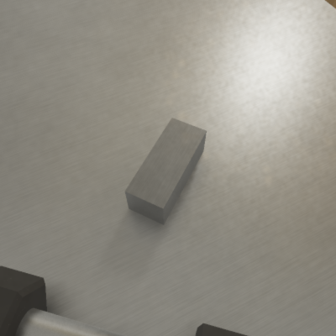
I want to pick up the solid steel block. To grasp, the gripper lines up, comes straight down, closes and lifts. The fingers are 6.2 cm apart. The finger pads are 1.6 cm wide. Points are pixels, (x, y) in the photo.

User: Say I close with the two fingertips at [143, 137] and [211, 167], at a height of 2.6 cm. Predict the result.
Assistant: It's held firmly, and lifts cleanly.
